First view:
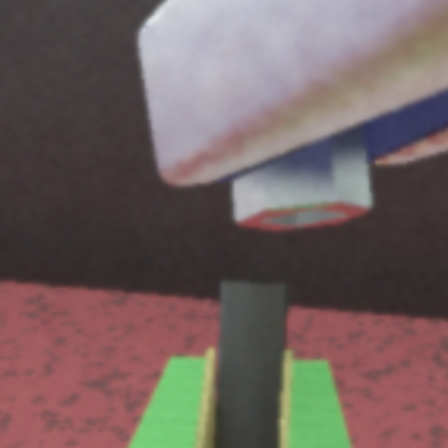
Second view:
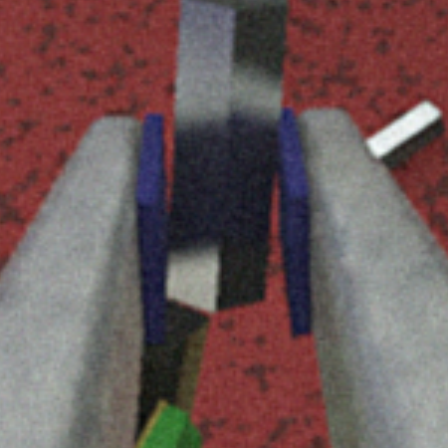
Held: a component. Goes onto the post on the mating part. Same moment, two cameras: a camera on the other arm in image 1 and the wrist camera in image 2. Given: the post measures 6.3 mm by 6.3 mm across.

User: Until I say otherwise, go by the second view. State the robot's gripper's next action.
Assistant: Swing the component's rear end 6 deg right and 4 deg closer to the camera, pivoting on its leading end. Turn it 33 deg counterclockwise, as seen from its rear end. Shift the component 3.9 mm left and 2.2 mm farther from the camera. Then guide it straight on.
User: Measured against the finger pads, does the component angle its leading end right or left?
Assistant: Left
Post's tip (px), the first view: (255, 286)
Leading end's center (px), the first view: (304, 218)
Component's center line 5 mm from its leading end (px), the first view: (299, 167)
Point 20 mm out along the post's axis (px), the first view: (263, 83)
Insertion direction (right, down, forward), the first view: [-0.03, 0.94, -0.34]
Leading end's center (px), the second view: (215, 286)
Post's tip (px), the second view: (176, 318)
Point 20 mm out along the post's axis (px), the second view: (202, 172)
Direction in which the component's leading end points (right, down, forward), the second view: [-0.08, 0.95, 0.29]
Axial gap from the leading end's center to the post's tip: 6.6 mm
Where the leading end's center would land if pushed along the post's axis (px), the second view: (206, 334)
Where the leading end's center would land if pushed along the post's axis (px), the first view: (301, 287)
